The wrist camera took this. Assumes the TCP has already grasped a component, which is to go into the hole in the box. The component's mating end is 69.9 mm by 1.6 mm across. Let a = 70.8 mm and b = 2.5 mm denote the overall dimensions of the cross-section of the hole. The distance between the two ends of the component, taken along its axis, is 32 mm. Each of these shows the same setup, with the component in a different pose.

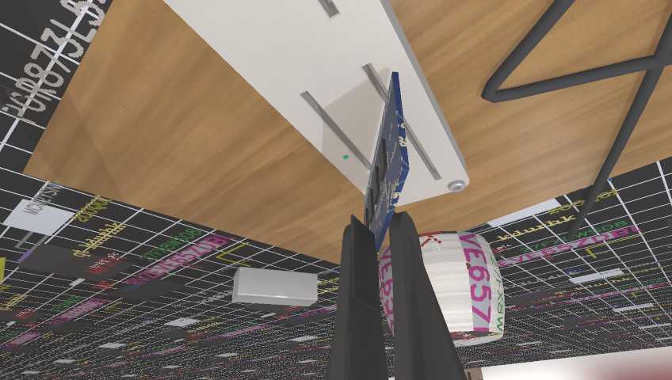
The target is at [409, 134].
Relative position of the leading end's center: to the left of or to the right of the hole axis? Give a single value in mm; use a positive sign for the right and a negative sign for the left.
-11.5

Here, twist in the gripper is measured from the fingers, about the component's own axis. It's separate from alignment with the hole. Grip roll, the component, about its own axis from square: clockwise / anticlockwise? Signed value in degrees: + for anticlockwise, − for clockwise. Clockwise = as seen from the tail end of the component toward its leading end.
-31

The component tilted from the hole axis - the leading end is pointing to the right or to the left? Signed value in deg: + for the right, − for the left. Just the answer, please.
2
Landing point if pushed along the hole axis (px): [376, 141]

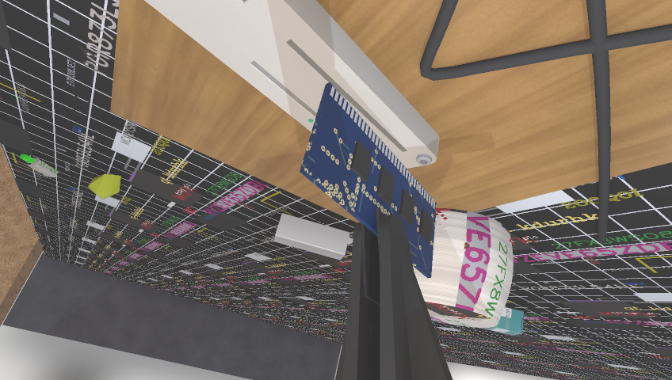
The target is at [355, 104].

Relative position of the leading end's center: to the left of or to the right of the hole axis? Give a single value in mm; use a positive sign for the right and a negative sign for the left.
16.2

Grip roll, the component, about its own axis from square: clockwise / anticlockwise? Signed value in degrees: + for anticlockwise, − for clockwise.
8

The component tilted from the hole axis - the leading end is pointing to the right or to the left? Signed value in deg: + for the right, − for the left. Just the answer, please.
-2
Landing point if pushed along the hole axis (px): [399, 104]

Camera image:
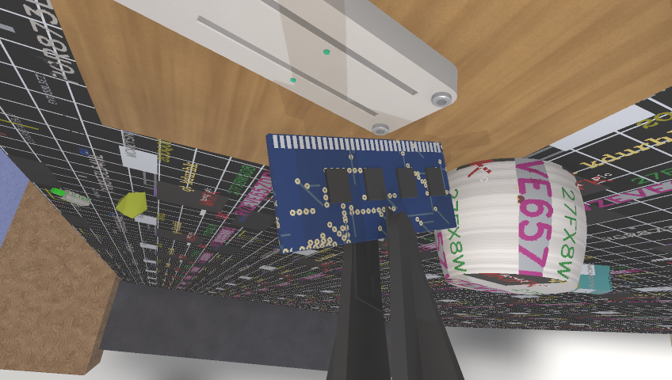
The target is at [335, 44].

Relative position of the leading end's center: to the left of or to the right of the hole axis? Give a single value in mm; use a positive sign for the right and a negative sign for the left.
13.3

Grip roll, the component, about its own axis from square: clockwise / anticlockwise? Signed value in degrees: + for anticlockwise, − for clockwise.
29

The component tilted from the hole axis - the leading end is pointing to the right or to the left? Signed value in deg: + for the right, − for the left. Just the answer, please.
-15
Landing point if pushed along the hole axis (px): [373, 80]

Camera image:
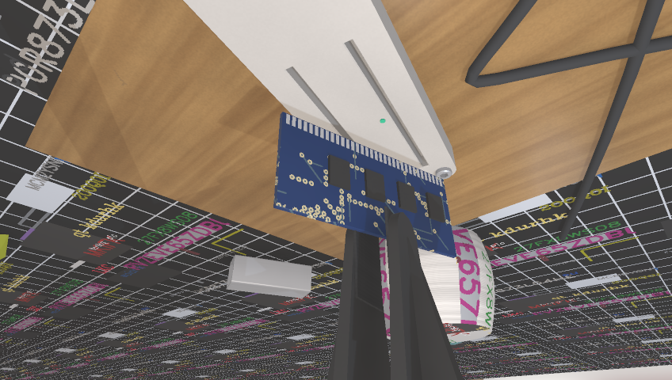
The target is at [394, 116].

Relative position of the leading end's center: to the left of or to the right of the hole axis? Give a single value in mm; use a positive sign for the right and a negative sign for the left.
-8.6

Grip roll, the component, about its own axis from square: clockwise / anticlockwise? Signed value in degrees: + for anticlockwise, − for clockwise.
26

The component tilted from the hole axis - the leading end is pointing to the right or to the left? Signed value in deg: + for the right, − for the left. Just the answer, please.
-1
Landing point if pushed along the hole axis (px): [370, 123]

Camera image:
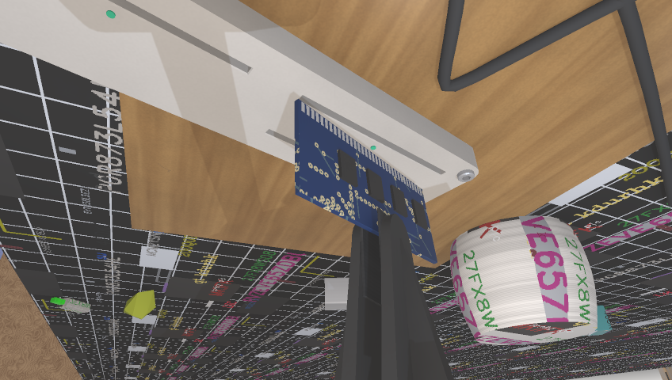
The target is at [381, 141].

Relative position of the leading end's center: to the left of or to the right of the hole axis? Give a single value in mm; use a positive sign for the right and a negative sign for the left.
-4.8

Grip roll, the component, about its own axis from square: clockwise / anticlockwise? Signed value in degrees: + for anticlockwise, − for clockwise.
12

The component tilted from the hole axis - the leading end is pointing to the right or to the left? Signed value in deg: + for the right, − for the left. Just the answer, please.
-2
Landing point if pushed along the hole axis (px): [367, 136]

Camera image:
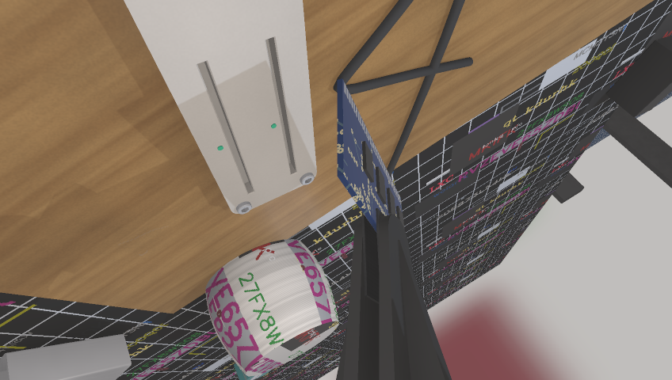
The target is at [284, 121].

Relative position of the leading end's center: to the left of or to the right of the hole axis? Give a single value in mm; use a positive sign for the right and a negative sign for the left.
20.4

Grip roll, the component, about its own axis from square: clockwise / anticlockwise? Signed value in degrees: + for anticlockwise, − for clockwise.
-8

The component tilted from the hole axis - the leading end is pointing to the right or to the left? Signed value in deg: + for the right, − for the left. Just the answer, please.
27
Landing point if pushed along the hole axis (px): [337, 98]

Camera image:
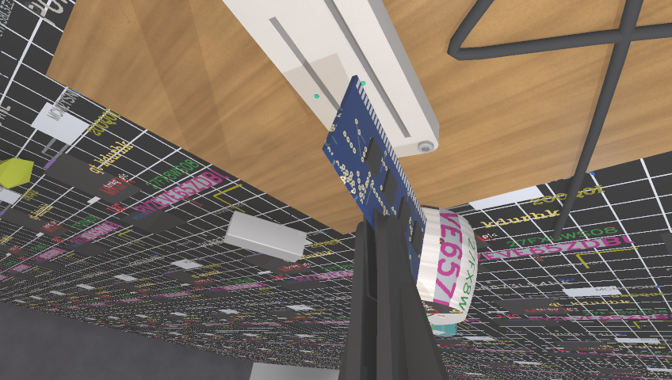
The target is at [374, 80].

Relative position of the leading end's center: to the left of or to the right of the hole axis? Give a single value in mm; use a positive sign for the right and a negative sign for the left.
10.8

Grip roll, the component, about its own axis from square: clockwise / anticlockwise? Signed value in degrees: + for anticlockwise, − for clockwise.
-2

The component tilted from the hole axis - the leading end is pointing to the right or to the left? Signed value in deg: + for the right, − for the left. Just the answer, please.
6
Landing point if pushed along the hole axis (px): [400, 103]

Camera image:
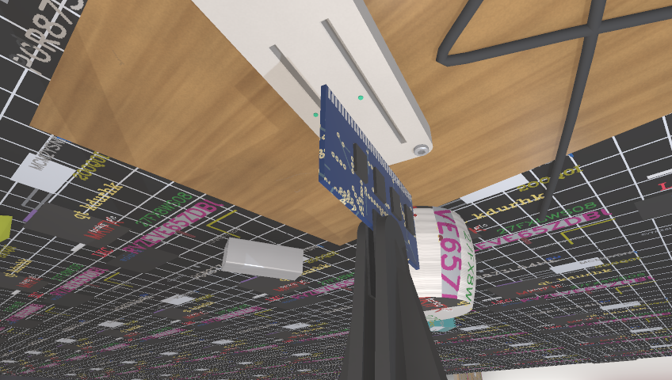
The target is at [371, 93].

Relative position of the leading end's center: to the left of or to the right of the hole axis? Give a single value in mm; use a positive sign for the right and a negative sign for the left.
0.0

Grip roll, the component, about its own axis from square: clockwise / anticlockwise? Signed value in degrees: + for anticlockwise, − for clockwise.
0

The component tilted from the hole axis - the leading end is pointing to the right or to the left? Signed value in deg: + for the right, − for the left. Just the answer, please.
0
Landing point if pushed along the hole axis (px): [371, 93]
